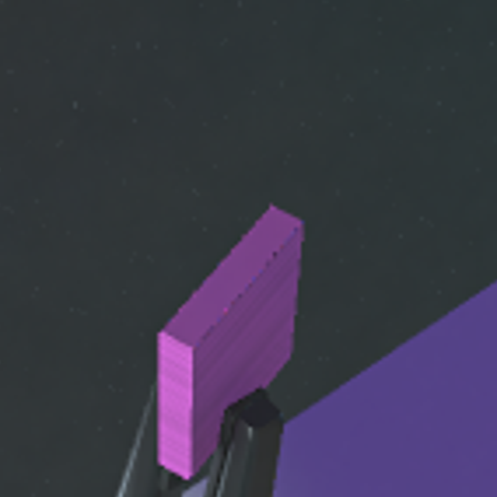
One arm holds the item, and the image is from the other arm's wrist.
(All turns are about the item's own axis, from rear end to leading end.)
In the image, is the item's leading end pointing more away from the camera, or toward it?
Toward
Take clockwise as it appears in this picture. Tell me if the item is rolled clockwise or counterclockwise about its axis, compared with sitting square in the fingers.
Counterclockwise
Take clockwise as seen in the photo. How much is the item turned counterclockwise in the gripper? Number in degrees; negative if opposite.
+17
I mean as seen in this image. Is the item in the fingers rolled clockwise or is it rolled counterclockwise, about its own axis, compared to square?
Counterclockwise
